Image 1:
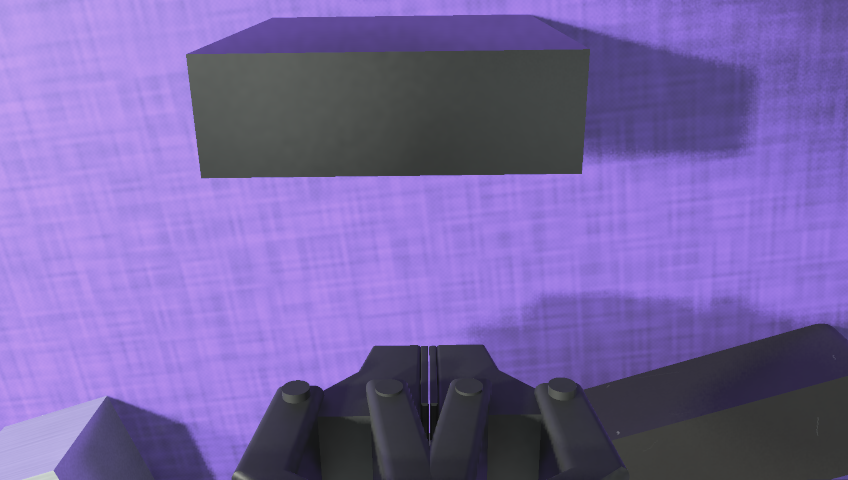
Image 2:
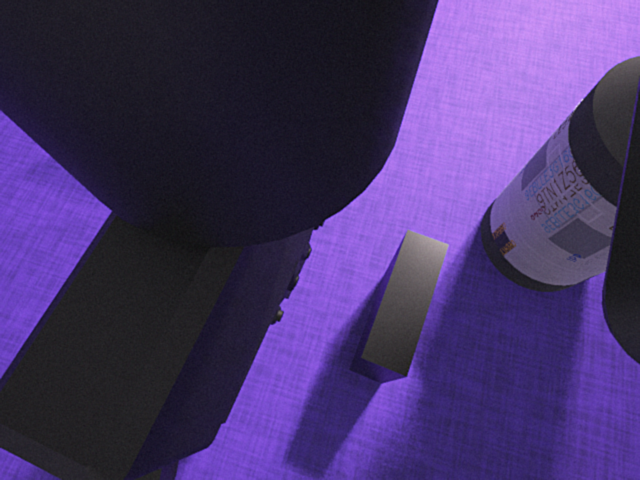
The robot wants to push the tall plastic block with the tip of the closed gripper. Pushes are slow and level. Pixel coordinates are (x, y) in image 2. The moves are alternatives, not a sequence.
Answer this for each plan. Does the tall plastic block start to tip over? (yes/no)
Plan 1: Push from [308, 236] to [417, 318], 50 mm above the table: yes
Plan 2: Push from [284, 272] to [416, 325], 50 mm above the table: yes
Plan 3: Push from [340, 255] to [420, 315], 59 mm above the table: yes
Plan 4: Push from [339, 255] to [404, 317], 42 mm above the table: yes
